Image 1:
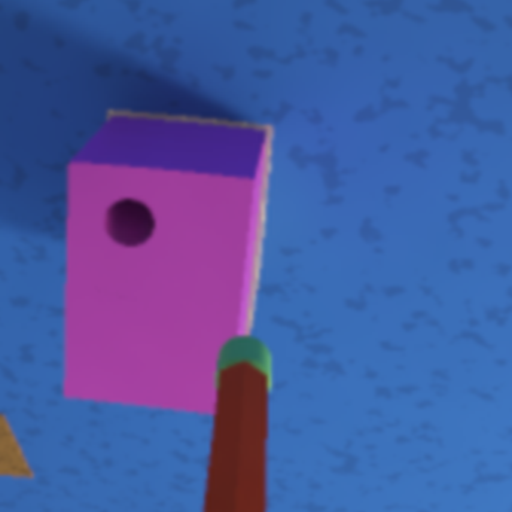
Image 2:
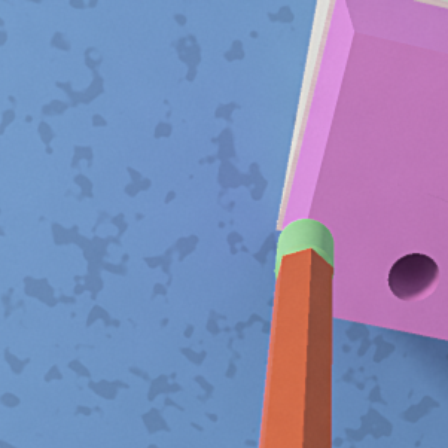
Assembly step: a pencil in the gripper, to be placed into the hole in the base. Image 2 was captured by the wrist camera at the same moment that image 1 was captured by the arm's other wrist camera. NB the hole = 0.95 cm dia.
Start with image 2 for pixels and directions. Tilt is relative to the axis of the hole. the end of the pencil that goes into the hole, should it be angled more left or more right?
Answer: left
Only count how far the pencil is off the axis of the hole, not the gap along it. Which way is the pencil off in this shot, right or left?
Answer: It's off to the left.
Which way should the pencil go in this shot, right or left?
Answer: It should go right.
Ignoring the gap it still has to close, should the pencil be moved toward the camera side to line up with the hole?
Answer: No
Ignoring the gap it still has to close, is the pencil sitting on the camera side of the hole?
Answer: Yes
